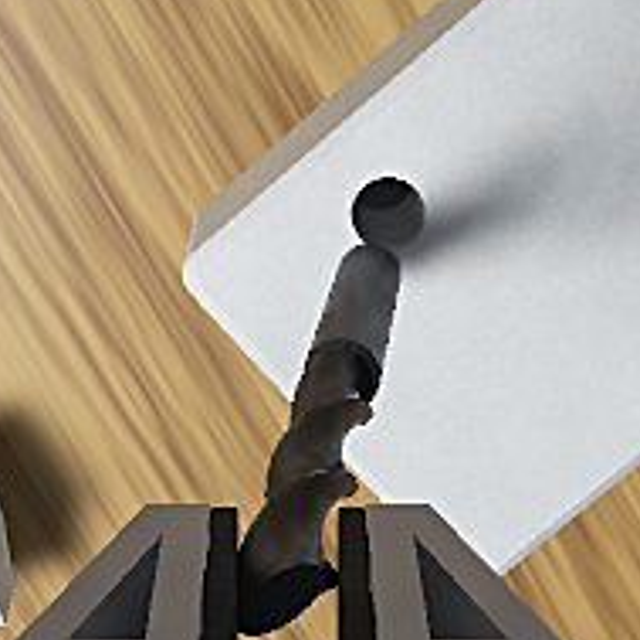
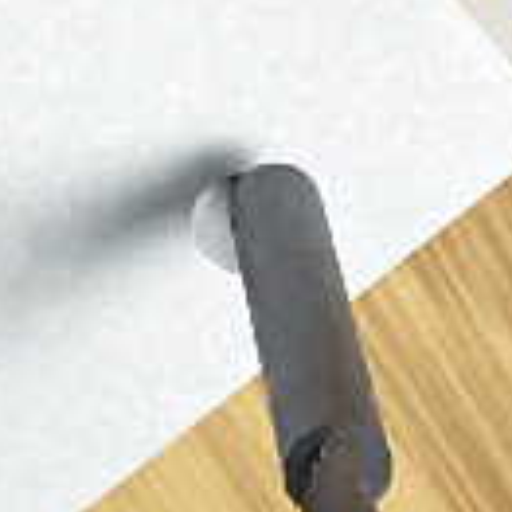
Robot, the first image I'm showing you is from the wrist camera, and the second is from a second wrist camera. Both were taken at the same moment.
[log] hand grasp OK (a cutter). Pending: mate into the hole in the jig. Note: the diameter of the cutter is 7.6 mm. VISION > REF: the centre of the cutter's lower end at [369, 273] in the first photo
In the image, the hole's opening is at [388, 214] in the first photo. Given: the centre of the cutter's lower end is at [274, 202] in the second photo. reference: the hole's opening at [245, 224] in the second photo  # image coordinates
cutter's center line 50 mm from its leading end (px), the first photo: [334, 402]
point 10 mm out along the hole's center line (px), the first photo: [392, 232]
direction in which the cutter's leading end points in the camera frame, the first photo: [0.11, -0.20, 0.97]
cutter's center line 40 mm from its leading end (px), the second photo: [334, 458]
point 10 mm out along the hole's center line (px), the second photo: [243, 279]
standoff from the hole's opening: 7.5 mm
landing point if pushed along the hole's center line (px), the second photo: [275, 163]
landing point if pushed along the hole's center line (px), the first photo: [367, 258]
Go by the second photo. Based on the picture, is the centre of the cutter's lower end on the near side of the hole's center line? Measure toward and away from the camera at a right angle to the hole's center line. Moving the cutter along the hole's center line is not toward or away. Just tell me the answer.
yes
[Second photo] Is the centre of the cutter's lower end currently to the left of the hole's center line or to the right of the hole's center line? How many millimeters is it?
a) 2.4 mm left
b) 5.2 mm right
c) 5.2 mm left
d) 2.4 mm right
d
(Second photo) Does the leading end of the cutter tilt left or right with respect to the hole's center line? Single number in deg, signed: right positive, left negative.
-6.2
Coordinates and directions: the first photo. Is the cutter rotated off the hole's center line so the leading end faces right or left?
right
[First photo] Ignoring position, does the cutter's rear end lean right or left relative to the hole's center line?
left
